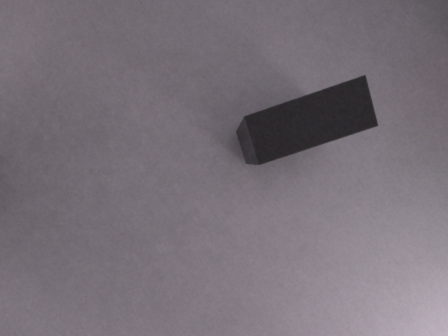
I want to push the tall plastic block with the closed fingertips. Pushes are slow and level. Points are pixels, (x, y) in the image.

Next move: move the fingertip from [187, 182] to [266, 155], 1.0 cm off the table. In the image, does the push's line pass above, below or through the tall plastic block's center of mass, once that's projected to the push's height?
Below it

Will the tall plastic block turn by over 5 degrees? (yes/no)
yes
